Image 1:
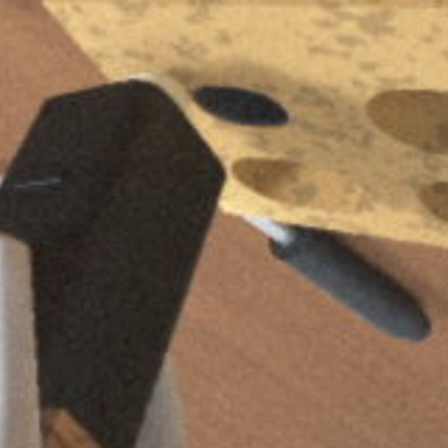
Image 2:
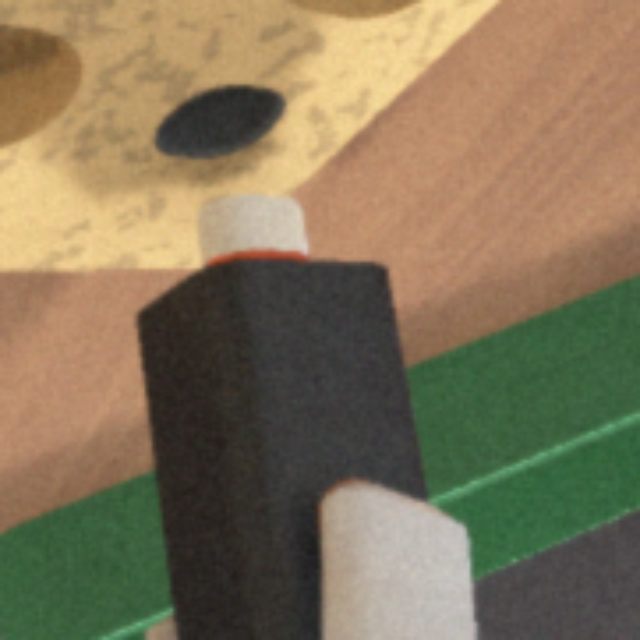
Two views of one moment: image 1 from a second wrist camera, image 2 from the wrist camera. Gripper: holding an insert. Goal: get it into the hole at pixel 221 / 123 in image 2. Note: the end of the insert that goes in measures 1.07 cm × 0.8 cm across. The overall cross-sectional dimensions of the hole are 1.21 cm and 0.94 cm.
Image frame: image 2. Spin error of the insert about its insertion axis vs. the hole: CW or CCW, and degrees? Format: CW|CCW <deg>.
CCW 12
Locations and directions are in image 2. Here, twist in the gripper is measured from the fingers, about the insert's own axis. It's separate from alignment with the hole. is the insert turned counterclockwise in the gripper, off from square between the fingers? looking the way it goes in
yes
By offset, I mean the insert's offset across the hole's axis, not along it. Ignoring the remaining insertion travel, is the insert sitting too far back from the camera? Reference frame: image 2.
Yes.
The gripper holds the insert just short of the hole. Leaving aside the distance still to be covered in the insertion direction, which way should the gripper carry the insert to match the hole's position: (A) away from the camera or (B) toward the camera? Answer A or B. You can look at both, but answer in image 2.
B
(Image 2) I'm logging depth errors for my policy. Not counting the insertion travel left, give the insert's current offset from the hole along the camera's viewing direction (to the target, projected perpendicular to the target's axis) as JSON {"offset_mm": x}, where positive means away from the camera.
{"offset_mm": 11.4}
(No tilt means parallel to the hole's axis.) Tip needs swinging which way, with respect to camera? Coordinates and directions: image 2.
Away from the camera.
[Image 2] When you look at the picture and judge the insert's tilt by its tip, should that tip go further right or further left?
The tip should go further left.
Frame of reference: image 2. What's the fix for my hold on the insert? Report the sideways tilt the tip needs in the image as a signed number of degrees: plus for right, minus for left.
-15°
